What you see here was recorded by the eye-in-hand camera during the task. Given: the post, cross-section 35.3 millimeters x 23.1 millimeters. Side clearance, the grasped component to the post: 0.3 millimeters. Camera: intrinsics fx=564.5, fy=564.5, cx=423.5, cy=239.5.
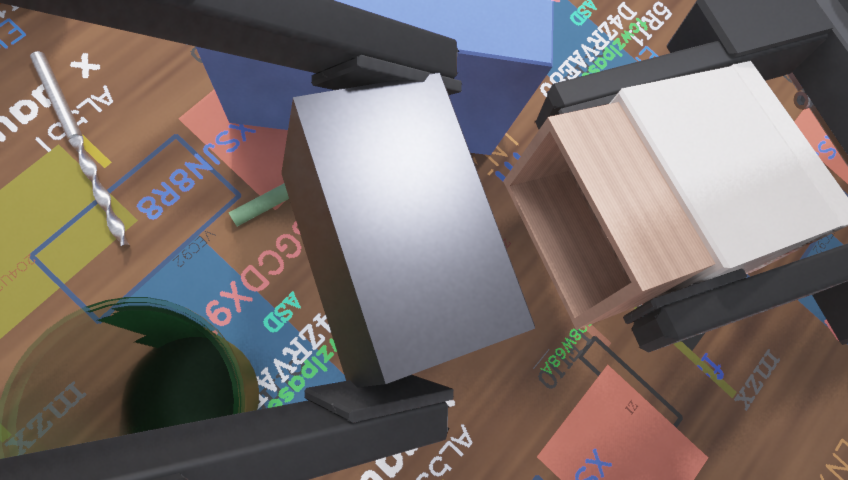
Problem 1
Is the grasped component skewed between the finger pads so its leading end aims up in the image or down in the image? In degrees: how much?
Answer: 16° up
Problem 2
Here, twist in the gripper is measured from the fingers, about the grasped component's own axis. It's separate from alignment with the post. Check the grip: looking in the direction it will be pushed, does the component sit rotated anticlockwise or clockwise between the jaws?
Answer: It sits rotated anticlockwise between the jaws.
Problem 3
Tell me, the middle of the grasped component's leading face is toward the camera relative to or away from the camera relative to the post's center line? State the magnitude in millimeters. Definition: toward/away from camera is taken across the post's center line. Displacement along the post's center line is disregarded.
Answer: 6 mm toward
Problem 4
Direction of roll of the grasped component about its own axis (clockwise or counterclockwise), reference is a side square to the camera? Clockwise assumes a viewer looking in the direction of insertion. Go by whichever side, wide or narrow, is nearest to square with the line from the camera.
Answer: counterclockwise
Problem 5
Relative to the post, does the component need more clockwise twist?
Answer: No.
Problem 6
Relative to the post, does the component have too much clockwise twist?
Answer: Yes.
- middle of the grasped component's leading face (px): [454, 223]
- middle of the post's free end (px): [562, 228]
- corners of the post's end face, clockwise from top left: [548, 117], [642, 291], [576, 329], [503, 181]
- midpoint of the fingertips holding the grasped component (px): [431, 239]
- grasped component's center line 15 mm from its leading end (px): [369, 246]
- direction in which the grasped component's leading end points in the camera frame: [0.90, -0.25, 0.36]
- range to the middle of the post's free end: 11.1 cm
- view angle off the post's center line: 56°
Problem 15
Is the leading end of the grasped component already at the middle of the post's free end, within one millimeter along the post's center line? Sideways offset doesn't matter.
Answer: no
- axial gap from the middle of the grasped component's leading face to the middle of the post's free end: 24 mm
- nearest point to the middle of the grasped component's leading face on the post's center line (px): [450, 262]
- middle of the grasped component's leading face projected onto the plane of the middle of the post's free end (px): [573, 190]
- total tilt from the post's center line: 0°
